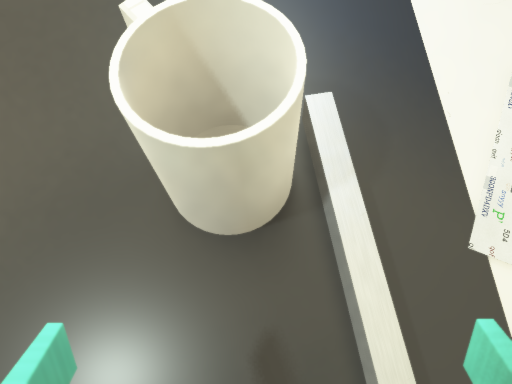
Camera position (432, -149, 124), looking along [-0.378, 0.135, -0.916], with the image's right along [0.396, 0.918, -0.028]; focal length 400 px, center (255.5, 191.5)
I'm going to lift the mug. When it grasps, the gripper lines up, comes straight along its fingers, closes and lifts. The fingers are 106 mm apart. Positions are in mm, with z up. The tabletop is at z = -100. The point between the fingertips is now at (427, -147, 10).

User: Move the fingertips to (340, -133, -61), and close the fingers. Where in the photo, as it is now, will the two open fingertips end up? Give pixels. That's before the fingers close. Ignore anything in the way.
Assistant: (122, 177) and (327, 173)

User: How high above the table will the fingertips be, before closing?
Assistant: 39 mm

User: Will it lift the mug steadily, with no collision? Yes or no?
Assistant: Yes
